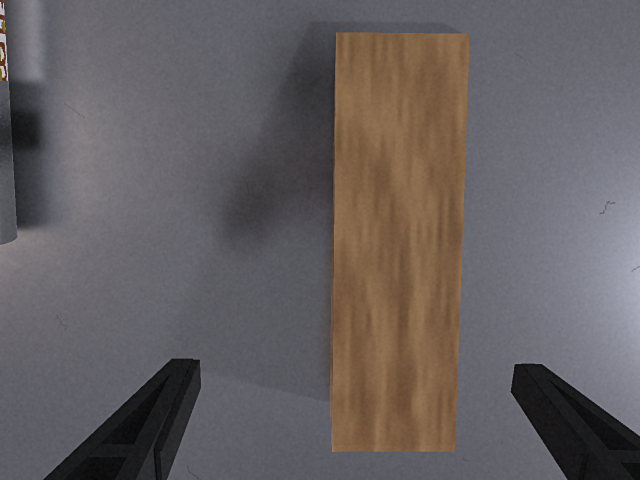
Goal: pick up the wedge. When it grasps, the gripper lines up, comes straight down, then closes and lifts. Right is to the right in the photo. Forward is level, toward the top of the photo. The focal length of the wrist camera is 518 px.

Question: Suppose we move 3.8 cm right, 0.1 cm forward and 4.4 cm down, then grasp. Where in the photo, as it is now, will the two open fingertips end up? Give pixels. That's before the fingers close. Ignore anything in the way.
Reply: (370, 284) and (589, 287)

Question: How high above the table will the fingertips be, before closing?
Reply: 0.3 cm

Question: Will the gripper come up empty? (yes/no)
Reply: yes
